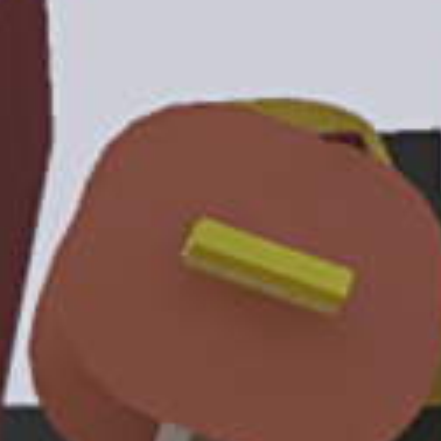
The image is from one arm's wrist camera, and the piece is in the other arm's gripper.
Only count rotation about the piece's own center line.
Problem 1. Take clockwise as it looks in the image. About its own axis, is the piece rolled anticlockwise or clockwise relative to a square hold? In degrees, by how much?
14° clockwise
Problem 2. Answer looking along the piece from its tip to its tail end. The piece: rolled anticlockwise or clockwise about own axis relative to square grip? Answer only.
clockwise
